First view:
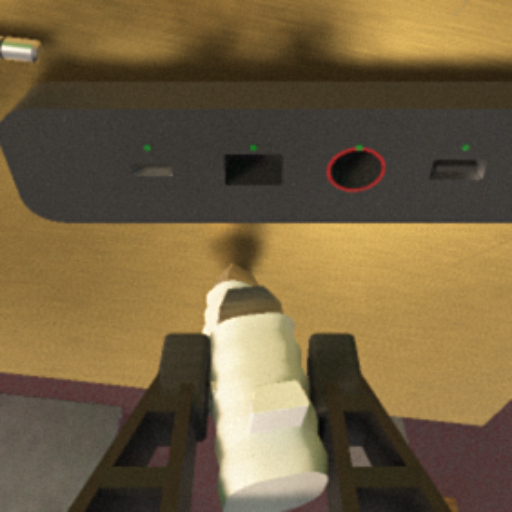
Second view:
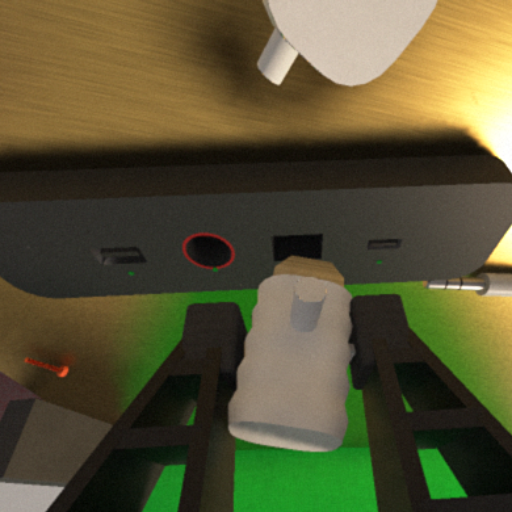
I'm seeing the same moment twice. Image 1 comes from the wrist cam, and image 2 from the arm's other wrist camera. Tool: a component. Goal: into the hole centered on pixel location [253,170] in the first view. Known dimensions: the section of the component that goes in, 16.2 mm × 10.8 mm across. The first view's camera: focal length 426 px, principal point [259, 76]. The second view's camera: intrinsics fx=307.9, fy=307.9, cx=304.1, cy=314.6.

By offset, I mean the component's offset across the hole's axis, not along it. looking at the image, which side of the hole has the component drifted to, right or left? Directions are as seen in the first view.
left

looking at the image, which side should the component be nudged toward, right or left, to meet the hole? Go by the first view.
right

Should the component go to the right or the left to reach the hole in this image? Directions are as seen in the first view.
The right

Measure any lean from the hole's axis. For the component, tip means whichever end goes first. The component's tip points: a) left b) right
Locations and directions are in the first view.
a

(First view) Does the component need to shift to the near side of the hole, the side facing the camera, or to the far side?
near

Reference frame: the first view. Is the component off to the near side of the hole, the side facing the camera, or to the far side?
far

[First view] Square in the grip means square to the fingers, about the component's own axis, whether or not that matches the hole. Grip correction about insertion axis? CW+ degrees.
-7°

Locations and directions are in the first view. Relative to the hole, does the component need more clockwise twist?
No.

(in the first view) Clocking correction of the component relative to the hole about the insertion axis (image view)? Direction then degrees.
CCW 7 deg
